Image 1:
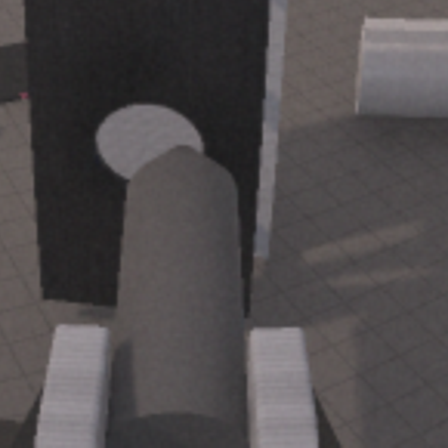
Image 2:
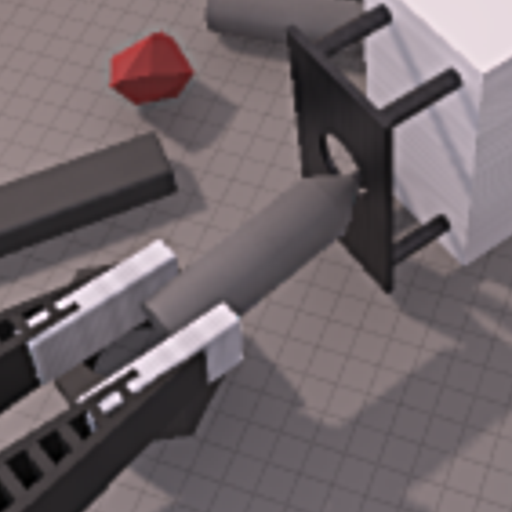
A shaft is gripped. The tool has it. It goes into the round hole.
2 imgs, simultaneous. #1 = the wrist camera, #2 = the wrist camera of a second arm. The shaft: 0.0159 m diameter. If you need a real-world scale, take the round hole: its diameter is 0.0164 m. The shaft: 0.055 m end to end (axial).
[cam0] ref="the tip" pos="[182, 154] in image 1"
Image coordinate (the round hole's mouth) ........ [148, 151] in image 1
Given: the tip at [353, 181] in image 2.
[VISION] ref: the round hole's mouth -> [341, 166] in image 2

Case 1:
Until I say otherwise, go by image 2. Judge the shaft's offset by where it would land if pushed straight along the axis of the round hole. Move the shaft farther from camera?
Yes
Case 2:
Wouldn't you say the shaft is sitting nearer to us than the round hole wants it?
Yes
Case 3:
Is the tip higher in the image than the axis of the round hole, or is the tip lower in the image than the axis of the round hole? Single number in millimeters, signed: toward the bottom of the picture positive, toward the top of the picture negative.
4.4
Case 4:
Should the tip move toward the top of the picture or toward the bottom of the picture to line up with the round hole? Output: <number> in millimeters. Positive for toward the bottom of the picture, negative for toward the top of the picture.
-4.4
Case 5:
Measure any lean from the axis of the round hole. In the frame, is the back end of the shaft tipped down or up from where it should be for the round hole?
down
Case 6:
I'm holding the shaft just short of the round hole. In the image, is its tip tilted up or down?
Up
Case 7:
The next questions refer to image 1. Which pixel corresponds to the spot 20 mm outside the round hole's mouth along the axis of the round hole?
[128, 233]
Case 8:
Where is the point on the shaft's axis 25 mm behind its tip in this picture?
[180, 270]
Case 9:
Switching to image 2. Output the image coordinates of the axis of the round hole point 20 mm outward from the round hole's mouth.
[269, 210]
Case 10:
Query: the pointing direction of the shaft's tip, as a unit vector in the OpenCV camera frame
[0.74, -0.61, 0.29]
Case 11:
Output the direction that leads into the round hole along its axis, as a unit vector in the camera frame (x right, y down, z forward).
[0.80, -0.51, 0.30]
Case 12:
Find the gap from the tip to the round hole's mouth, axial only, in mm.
0.4
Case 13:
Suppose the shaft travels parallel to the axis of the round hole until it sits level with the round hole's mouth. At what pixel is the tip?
[354, 180]
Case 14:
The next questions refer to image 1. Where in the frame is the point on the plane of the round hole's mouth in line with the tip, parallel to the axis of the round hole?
[182, 153]
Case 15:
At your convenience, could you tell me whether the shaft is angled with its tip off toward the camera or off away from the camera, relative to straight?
Toward
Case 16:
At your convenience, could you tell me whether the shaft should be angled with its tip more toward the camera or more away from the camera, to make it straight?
Away
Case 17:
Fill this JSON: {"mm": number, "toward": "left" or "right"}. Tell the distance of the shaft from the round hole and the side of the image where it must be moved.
{"mm": 5.2, "toward": "left"}
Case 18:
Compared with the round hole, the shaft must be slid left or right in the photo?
Left
